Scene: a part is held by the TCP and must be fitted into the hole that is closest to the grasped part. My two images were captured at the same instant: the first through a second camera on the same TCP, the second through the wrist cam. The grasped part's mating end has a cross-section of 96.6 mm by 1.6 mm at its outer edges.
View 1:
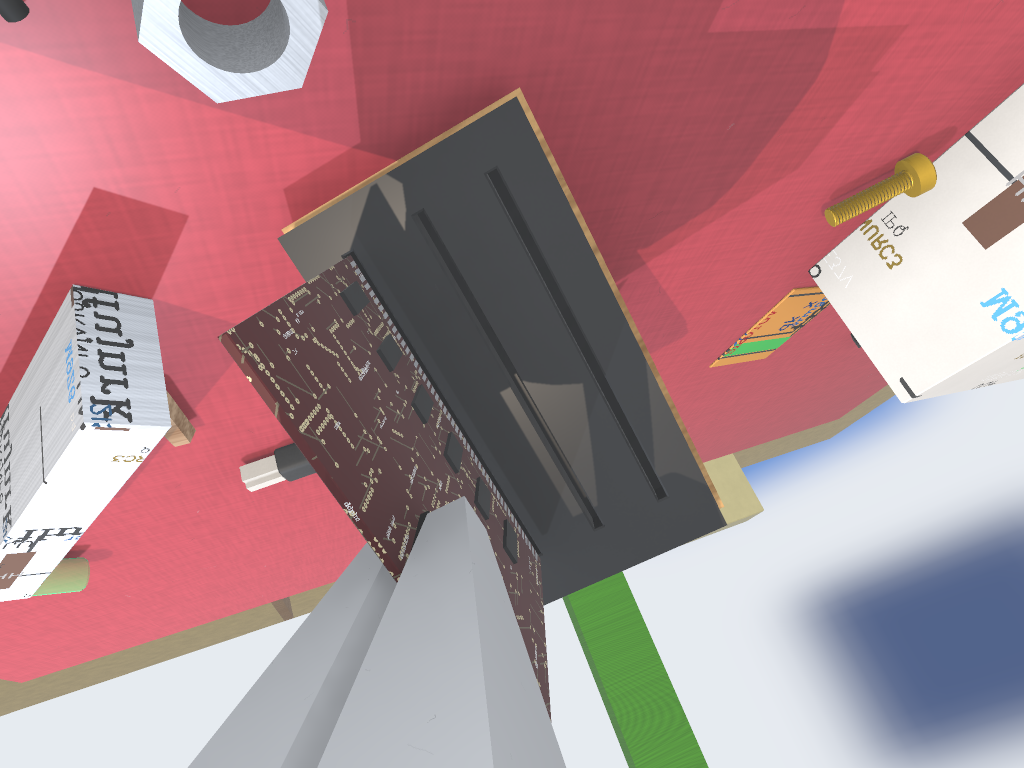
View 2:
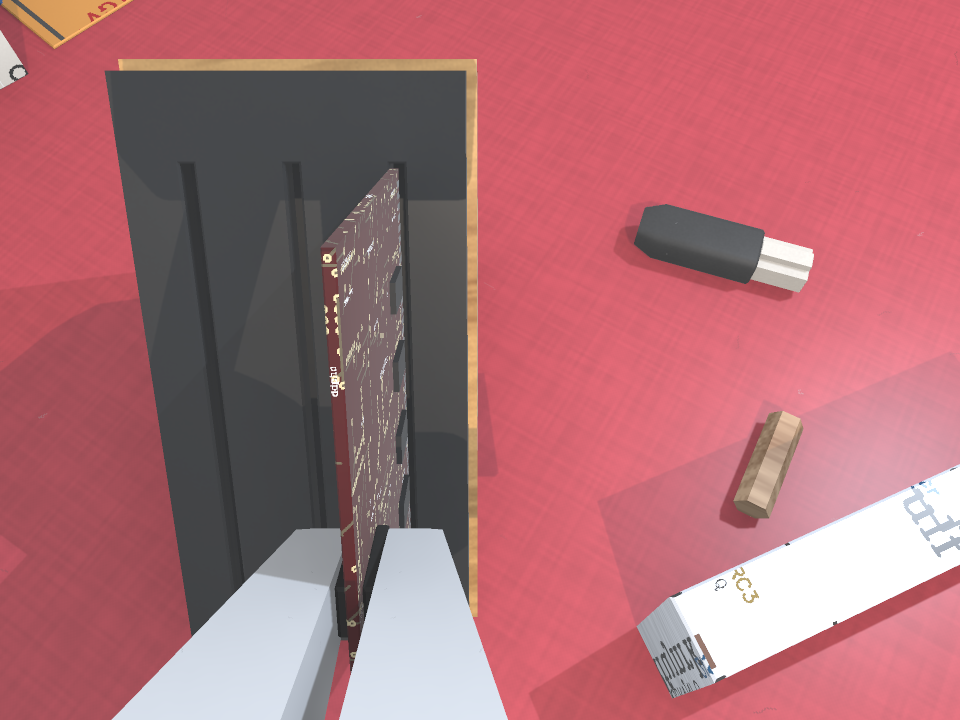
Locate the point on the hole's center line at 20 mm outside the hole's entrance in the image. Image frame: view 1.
(443, 452)

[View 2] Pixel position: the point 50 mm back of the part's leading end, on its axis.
(372, 549)

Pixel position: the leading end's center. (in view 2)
(402, 409)

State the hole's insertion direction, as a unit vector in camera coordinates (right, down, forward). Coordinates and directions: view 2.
[0.00, -0.35, 0.94]

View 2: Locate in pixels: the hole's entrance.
(405, 404)

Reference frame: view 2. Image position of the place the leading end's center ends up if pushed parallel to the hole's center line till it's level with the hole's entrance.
(404, 404)

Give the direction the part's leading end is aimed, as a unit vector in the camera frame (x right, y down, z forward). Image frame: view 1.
[0.00, -0.35, 0.94]

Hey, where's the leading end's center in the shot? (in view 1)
(451, 421)

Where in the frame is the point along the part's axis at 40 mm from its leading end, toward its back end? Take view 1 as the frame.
(432, 502)

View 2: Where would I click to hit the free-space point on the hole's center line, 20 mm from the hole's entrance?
(395, 448)

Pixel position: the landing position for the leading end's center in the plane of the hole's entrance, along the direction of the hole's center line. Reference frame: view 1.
(452, 418)

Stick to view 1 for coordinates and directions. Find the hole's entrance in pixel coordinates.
(451, 418)

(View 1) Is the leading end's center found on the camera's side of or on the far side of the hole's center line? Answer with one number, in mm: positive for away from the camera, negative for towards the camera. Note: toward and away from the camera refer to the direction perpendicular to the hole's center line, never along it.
-0.2

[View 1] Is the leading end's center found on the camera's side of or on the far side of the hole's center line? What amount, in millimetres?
Camera's side, 0.2 mm
